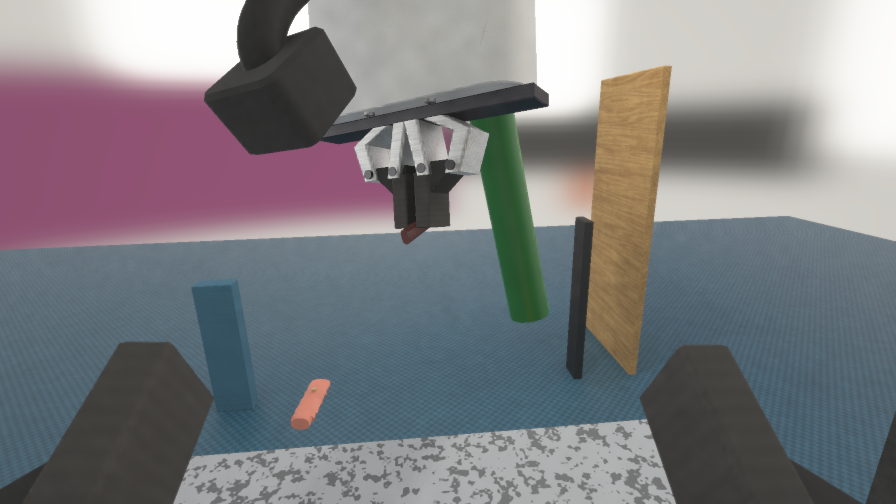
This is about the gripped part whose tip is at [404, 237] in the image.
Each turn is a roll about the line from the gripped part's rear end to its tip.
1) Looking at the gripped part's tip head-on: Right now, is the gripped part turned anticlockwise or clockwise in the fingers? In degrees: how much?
Clockwise, 2°
